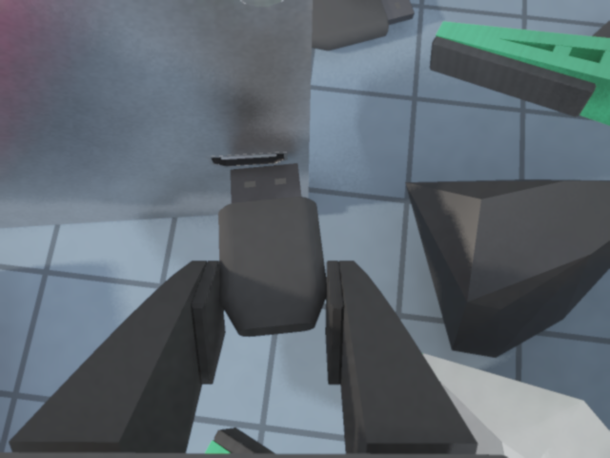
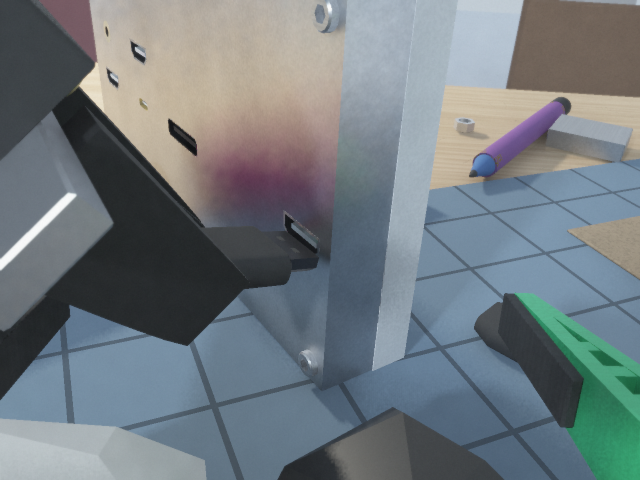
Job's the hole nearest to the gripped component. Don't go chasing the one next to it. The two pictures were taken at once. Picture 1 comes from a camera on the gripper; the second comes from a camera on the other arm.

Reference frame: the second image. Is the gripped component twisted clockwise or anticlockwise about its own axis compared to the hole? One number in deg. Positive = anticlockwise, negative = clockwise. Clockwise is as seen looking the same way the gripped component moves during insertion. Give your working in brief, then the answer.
Across its tip, its midline runs from (298, 260) to (302, 243)
Matched to the hole, that would run from (298, 260) to (302, 243)
So it's rolled about 0°
So: 0
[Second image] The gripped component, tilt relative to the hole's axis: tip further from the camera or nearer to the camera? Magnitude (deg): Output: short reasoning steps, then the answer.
If it were straight, the gripped component would be seen about 63° from end-on
It's seen about 53° from end-on
Its rear end leans 63 - 53 = 10° nearer to the camera, so its tip points further from the camera
So: Further, 10 degrees
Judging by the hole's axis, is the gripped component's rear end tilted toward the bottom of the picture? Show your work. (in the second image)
Tip at (300, 252)
10 mm back along its center line: (264, 254)
If it were straight, that would be at (262, 263)
The difference has a component of 7.8 px toward the top of the picture
At about 4.46 px/mm, that's 7.8 / 4.46 = 1.7 mm
Its rear end leans asin(1.7 / 10) = 10° that way, so its tip points toward the bottom of the picture
So: No
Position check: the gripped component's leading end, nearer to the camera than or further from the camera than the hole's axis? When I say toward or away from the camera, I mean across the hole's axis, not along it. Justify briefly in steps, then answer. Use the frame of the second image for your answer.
The second image: tip at (300, 252), hole at (300, 236)
The first image: tip at (265, 171), hole at (248, 160)
Let g be the gap along the axis, d the offset away from the second image's camera, and s the offset downward in the second image
s ≈ 3.6 mm
In the second image it looks 1.0 mm out along the axis: 0.88 g + 0.47 d - 0.01 s = 1.0
In the first image it looks 3.3 mm across the axis (right is positive): -0.76 d + 0.65 s = 3.3
Solving: g = 1.9 mm, d = -1.3 mm
So: Nearer
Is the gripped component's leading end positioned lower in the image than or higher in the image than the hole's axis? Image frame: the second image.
Lower
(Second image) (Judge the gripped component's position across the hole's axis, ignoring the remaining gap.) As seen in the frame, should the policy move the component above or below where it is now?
Above
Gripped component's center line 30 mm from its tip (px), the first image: (275, 308)
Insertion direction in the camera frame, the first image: [-0.06, -0.97, 0.24]
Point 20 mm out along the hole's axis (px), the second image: (223, 257)
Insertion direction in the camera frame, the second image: [0.84, -0.24, 0.49]
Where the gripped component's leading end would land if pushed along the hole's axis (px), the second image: (307, 250)
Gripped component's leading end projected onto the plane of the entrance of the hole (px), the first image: (264, 163)
